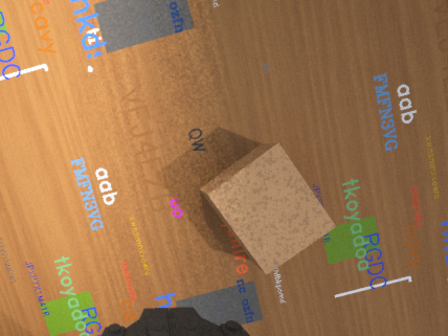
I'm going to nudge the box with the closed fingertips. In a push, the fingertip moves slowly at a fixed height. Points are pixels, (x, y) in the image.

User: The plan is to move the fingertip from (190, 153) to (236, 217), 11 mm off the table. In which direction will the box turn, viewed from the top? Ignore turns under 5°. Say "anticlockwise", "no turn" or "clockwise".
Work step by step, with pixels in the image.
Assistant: In the image, it goes mostly down.
The center of mass is at (263, 206).
The push's line passes left of the center of mass.
Pushing down, left of the center of mass, turns it counterclockwise.
Answer: anticlockwise
